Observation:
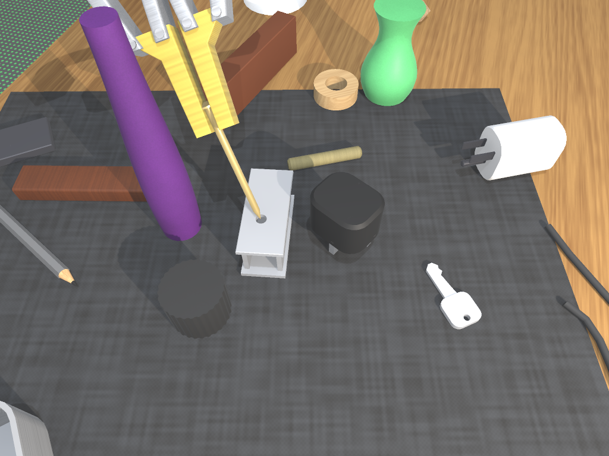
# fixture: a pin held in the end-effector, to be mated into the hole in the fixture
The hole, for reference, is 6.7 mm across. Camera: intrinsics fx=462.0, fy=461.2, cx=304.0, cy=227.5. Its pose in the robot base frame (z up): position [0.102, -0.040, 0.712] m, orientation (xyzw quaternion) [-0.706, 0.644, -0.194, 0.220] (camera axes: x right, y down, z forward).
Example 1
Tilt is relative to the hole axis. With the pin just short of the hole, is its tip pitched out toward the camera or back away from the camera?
Out toward the camera
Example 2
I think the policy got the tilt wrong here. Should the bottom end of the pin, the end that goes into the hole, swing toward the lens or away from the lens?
away
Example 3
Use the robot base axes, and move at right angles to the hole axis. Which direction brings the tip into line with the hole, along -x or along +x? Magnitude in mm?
+x, 0.7 mm
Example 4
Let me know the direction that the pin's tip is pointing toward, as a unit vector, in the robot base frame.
[-0.30, -0.34, -0.89]
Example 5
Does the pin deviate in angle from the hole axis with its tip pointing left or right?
Right
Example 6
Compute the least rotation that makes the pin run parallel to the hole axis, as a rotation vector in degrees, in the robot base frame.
[20, -18, 0]
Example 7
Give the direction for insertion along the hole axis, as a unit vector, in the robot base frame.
[0.00, 0.00, -1.00]
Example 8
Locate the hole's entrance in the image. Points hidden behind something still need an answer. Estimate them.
(261, 218)
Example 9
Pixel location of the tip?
(260, 218)
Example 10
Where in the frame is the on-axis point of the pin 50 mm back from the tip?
(226, 145)
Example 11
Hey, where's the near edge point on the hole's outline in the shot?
(261, 223)
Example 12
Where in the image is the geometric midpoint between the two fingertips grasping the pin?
(218, 130)
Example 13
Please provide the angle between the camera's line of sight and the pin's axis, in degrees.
59.7 deg
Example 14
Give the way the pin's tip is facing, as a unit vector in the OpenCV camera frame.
[0.32, 0.77, 0.55]
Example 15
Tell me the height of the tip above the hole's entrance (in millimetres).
1.4 mm
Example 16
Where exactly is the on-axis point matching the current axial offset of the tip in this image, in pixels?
(260, 217)
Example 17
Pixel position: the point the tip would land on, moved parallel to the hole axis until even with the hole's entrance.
(260, 219)
